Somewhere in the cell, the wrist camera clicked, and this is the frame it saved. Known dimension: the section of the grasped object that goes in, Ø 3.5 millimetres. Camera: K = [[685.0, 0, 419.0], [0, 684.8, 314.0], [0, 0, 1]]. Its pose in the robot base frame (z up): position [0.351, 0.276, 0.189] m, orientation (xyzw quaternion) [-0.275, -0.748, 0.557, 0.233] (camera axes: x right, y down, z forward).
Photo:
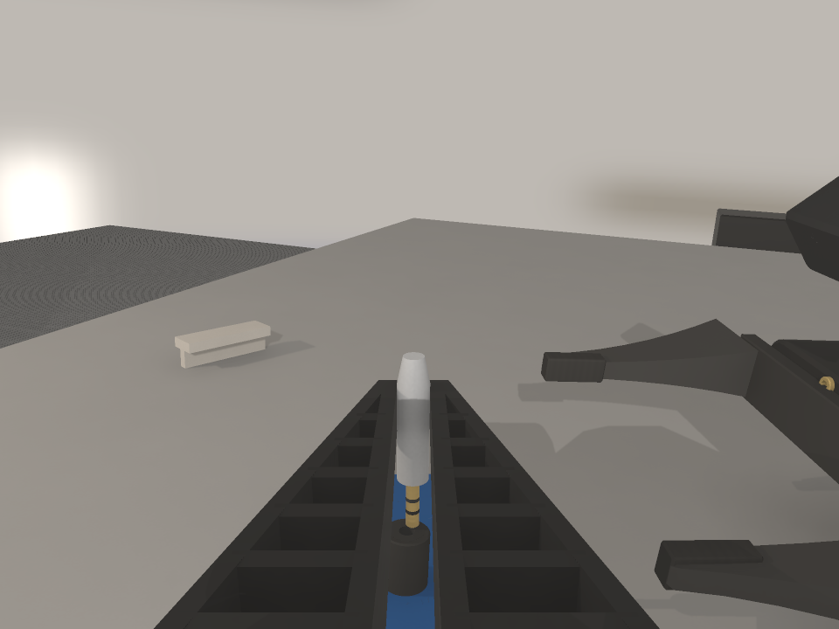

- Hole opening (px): (406,530)
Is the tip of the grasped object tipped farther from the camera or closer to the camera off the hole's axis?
Farther
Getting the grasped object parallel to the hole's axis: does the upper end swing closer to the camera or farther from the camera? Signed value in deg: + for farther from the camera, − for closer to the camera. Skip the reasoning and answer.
2
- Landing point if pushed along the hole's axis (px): (412,526)
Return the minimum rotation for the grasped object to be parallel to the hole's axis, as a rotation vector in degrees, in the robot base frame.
[0, -2, 0]
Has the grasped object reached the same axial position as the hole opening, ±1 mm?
Yes
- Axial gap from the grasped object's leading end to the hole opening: 0.2 mm
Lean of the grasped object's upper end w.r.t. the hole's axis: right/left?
Left
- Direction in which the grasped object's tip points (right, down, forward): [-0.01, 0.95, 0.30]
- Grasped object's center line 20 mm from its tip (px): (412,456)
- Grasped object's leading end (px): (412,525)
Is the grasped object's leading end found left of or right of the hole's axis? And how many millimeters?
1.4 mm right
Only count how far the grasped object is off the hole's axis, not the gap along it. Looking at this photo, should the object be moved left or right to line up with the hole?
It should be moved left.
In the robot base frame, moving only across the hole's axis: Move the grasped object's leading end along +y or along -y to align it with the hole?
+y
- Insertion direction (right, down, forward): [-0.04, 0.96, 0.27]
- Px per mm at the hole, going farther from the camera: 2.2
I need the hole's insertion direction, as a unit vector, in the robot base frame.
[0.00, 0.00, -1.00]
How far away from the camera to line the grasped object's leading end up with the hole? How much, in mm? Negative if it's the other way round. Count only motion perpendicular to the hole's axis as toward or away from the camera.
-2.3
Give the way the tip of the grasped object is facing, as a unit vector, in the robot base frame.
[-0.04, 0.00, -1.00]
